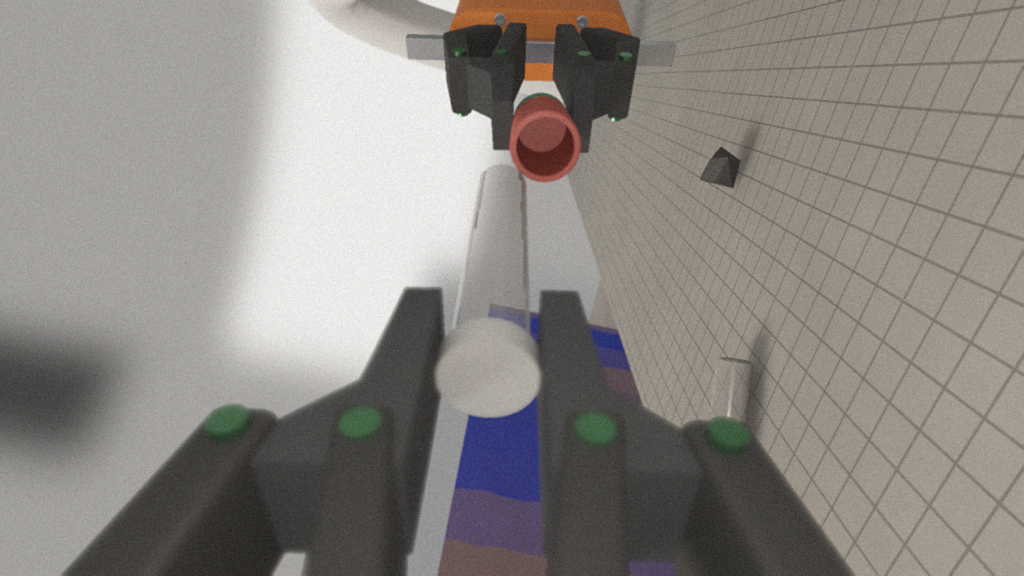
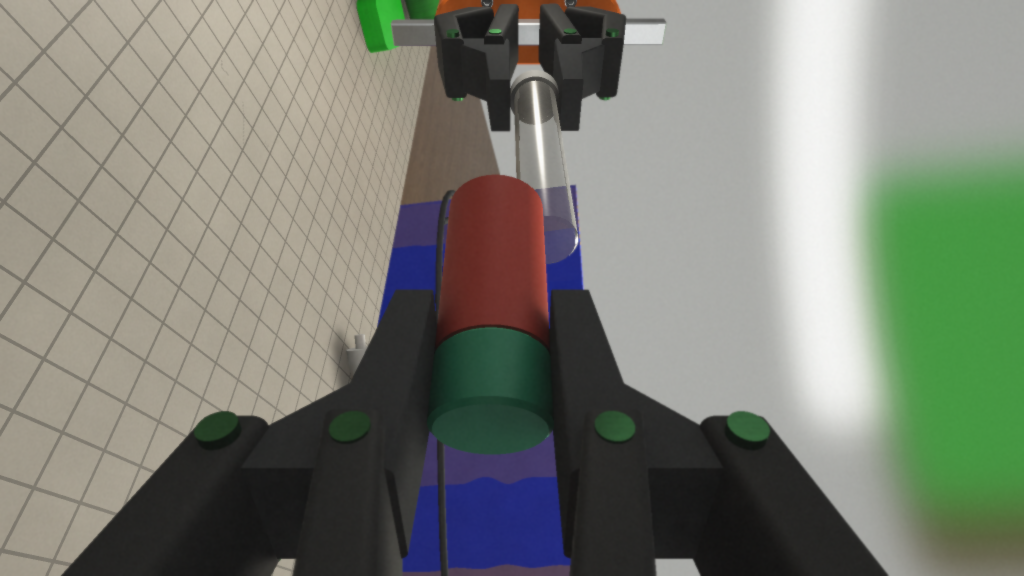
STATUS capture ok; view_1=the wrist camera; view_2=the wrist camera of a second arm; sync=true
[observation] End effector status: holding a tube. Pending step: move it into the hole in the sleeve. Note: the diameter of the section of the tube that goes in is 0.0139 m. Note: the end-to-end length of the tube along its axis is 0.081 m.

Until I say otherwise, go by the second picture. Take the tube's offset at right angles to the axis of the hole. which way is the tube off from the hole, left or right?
right

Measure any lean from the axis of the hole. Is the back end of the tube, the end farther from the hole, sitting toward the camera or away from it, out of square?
Away from it

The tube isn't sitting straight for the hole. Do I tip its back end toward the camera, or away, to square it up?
Toward

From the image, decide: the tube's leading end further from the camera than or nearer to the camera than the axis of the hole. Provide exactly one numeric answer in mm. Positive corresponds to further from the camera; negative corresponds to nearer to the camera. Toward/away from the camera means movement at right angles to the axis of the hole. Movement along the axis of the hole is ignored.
11.5

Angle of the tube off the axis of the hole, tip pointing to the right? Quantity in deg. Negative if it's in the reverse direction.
1
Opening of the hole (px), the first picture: (545, 147)
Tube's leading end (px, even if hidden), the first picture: (502, 186)
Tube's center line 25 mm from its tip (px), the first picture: (499, 225)
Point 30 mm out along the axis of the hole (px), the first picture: (549, 171)
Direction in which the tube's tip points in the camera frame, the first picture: [0.01, -0.54, 0.84]
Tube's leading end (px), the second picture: (548, 242)
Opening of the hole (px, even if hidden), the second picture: (496, 210)
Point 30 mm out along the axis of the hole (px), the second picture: (498, 127)
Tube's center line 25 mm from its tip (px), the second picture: (542, 184)
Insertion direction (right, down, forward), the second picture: [0.00, 0.77, -0.63]
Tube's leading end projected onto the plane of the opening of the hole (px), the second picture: (548, 246)
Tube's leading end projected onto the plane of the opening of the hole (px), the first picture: (502, 185)

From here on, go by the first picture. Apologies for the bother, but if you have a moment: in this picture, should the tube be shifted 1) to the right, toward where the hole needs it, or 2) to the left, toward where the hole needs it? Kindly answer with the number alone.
1

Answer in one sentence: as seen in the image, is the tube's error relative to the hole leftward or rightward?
Its error is leftward.
